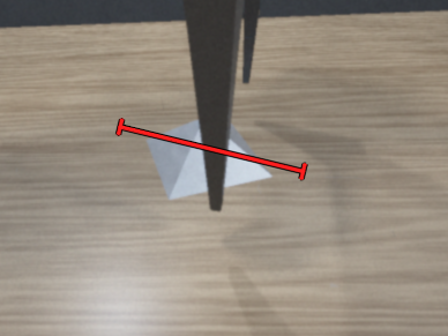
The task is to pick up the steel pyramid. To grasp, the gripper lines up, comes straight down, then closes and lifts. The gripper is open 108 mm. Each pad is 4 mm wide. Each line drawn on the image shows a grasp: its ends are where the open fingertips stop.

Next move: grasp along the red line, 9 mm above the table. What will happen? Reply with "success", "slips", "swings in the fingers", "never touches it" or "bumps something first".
slips
